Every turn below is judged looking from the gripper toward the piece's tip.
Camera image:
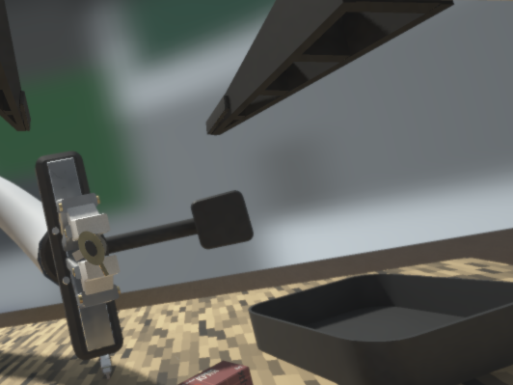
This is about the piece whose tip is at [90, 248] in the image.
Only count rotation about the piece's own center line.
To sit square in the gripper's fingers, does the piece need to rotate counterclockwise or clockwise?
counterclockwise
